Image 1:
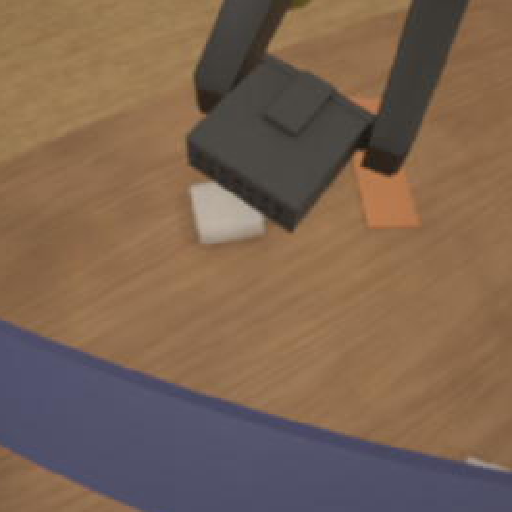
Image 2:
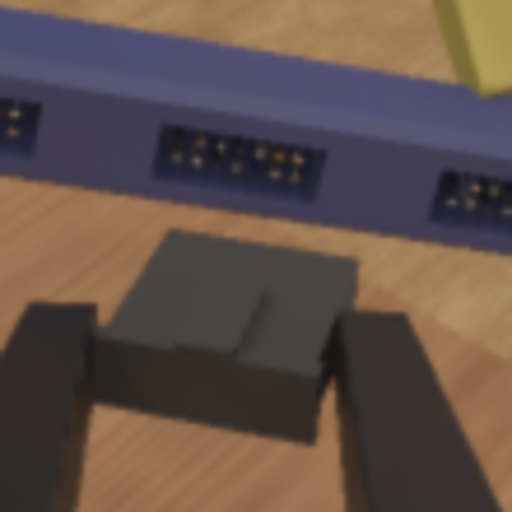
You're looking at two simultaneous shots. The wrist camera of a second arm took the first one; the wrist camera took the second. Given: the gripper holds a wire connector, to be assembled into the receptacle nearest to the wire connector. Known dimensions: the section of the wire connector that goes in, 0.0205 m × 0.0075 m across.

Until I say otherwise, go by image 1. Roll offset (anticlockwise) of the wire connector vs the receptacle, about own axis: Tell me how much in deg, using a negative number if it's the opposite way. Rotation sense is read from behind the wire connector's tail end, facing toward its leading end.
10

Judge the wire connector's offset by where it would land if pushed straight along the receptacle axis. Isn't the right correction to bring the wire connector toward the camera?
No

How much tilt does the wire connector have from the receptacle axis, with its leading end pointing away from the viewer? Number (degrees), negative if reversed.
4

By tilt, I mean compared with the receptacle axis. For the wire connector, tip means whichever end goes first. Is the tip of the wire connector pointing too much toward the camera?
No

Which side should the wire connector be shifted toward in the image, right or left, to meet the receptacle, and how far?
Right, 1.6 mm

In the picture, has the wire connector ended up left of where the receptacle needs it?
Yes

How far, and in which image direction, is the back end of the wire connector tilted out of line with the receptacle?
18° to the right

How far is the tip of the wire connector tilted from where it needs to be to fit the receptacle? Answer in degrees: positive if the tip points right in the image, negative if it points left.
-18°

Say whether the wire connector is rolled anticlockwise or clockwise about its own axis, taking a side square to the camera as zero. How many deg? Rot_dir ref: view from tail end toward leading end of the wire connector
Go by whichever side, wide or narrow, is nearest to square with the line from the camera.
19 degrees clockwise
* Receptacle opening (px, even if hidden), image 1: x=167, y=390
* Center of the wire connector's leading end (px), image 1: x=237, y=186
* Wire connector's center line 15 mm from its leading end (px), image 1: x=293, y=124
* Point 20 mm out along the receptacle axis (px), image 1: x=217, y=264
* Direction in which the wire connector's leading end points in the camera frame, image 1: [-0.61, 0.70, -0.38]
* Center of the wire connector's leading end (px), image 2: x=262, y=272
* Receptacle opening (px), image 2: x=239, y=165
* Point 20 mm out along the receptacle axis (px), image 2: x=247, y=250
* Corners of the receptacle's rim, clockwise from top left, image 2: x=161, y=123, x=328, y=150, x=314, y=205, x=149, y=179
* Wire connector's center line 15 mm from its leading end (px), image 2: x=223, y=348
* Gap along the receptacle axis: 31.3 mm
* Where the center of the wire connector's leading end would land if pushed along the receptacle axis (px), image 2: x=247, y=134
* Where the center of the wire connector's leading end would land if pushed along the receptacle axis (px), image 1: x=157, y=381
